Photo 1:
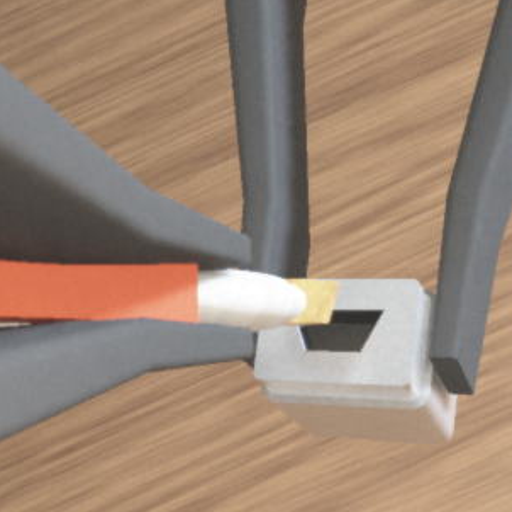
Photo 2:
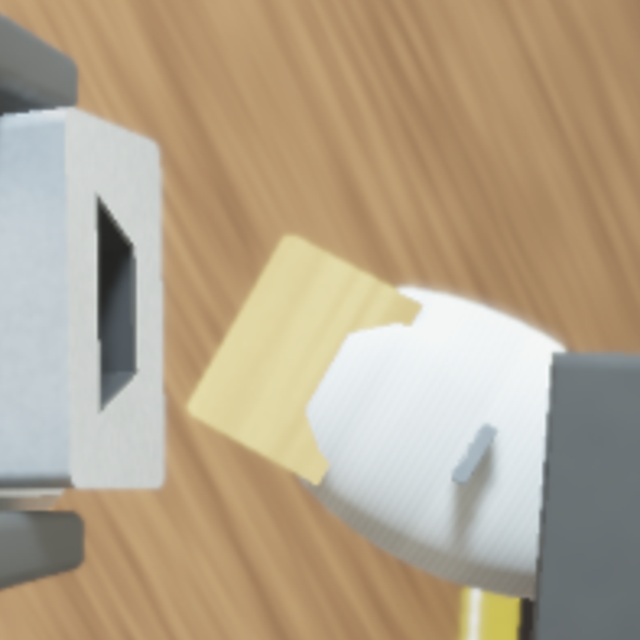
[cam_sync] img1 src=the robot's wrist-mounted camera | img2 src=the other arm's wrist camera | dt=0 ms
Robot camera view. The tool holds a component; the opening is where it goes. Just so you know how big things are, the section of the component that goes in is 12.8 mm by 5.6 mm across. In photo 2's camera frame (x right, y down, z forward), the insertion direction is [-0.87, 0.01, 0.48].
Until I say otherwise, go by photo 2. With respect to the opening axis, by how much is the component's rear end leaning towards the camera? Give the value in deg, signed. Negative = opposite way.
-14

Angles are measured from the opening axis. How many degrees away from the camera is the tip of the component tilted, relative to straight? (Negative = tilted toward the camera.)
-14°

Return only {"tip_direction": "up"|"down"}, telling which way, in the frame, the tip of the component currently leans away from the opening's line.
{"tip_direction": "up"}

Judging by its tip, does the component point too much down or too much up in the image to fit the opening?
up

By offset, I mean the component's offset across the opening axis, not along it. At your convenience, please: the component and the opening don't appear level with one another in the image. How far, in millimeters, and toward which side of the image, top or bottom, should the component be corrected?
Toward the top, 2 mm

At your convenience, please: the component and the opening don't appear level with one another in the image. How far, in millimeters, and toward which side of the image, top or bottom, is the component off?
Toward the bottom, 2 mm

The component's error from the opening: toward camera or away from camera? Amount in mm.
Toward camera, 1 mm.
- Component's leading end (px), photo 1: (310, 305)
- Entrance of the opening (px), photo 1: (334, 330)
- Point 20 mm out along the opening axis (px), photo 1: (299, 286)
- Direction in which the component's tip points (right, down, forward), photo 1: [0.84, -0.04, 0.55]
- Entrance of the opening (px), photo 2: (117, 306)
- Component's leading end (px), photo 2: (238, 322)
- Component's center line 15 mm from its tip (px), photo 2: (449, 437)
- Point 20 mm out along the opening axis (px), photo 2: (421, 286)
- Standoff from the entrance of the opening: 9 mm
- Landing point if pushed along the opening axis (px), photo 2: (111, 330)
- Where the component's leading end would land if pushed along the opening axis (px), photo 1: (324, 323)
